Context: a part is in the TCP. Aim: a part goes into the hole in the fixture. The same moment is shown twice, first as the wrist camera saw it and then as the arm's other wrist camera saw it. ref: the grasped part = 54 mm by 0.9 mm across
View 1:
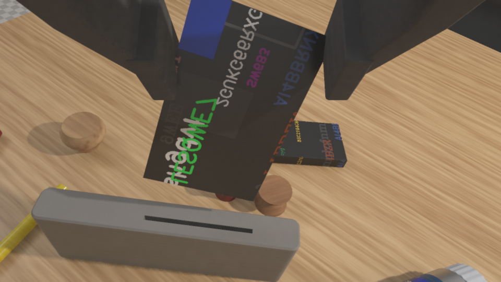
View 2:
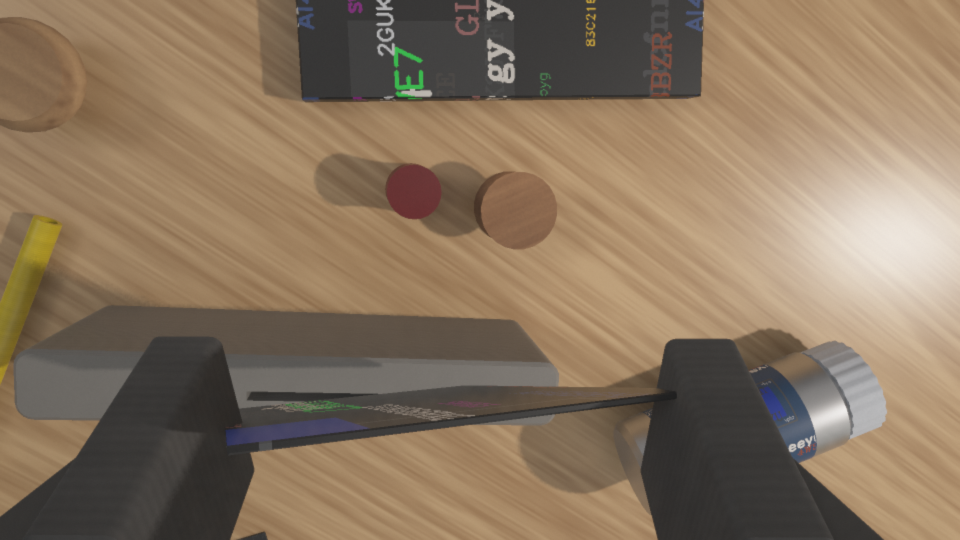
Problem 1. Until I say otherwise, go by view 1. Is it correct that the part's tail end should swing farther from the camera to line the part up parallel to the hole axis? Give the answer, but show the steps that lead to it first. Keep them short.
Tip at (200, 189)
50 mm back along its center line: (235, 100)
If it were straight, that would be at (205, 118)
The difference has a component of 27.3 px farther from the camera
At about 1.85 px/mm, that's 27.3 / 1.85 = 14.8 mm
Its tail end leans asin(14.8 / 50) = 17° that way, so its tip points closer to the camera
Answer: no

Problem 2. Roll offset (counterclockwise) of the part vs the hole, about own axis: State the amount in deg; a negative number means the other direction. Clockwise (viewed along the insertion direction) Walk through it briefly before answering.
Across its tip, its midline runs from (146, 178) to (250, 200)
Matched to the hole, that would run from (146, 175) to (250, 203)
So it's rolled about 5° counterclockwise
Answer: +5

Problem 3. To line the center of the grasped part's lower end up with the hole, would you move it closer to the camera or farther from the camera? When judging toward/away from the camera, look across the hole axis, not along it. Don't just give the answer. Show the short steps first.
View 1: tip at (200, 189), hole at (198, 224)
View 2: tip at (352, 398), hole at (358, 397)
Let g be the gap along the axis, d the offset away from view 1's camera, and s the offset to the right in view 1
s ≈ -0.4 mm
In view 1 it looks 16.0 mm out along the axis: 0.44 g + 0.9 d = 16.0
In view 2 it looks 0.3 mm out along the axis: 0.34 g - 0.93 d - 0.13 s = 0.3
Solving: g = 21.1 mm, d = 7.5 mm
Answer: closer

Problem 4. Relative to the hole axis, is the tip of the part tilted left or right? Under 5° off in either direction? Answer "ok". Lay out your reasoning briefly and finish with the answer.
Tip at (200, 189)
50 mm back along its center line: (235, 100)
If it were straight, that would be at (205, 118)
The difference has a component of 29.8 px right
At about 2.59 px/mm, that's 29.8 / 2.59 = 11.5 mm
Its tail end leans asin(11.5 / 50) = 13° that way, so its tip points left
Answer: left
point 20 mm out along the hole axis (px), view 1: (200, 205)
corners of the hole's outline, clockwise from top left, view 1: (144, 215), (252, 229), (252, 233), (143, 219)
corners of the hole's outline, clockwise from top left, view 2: (246, 391), (465, 395), (465, 404), (246, 400)
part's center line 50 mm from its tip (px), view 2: (409, 406)
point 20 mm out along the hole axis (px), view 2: (355, 428)
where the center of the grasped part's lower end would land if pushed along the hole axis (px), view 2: (355, 370)
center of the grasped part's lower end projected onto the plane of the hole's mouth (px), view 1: (198, 211)

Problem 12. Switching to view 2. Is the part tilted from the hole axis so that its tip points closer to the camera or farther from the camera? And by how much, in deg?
farther, 19°

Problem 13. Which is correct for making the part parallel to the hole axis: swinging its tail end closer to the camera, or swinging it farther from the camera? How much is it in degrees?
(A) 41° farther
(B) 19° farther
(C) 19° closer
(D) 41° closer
B

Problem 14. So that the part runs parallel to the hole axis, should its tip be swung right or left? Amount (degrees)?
right, 11°

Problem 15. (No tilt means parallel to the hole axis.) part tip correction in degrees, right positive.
11
